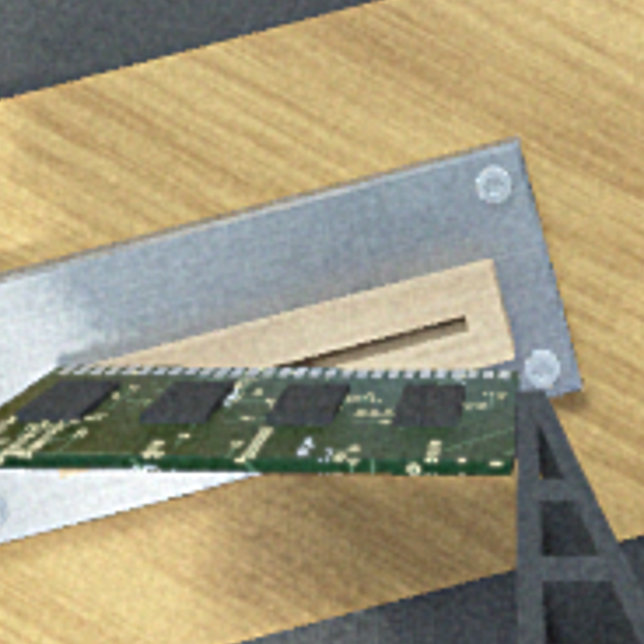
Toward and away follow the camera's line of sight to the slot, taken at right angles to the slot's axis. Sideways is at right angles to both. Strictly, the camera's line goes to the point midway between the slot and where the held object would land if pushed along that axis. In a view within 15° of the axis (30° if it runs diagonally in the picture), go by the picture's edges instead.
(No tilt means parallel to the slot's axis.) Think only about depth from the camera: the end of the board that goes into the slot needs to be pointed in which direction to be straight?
Toward the camera

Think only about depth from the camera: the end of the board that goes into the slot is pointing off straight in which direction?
Away from the camera

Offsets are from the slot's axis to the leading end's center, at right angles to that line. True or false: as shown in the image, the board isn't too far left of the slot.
True

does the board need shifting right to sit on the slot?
no

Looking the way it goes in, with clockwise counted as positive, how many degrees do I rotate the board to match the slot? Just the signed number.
-15

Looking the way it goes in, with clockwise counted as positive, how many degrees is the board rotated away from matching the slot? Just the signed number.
+15

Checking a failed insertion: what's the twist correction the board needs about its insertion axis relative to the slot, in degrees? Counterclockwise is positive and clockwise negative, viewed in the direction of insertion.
15°

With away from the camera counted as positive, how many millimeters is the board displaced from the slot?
-12.3 mm

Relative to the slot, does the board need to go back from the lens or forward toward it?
Back from the lens, 12.3 mm.

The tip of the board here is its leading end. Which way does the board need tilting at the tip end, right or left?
Left

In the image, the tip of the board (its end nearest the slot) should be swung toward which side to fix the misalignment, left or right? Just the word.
left

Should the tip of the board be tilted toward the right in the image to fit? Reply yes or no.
no
